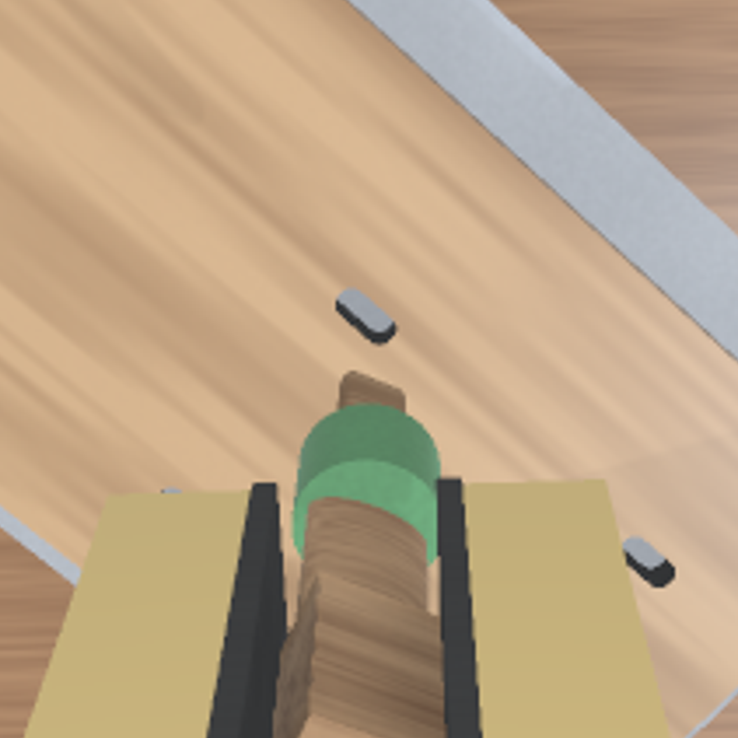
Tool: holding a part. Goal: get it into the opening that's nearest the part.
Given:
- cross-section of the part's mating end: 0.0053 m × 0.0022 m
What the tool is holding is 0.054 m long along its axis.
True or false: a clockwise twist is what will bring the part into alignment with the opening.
True
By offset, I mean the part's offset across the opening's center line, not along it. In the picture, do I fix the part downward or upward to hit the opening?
Fix it upward in the picture.
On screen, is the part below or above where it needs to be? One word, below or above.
below
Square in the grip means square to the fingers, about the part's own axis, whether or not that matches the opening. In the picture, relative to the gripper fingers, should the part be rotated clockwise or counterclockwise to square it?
It should be rotated counterclockwise.
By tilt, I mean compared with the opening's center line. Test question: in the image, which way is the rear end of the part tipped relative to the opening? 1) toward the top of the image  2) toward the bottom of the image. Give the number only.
2
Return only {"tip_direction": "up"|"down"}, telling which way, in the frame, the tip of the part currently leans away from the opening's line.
{"tip_direction": "up"}
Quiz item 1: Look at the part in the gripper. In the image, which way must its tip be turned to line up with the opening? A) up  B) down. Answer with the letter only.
B
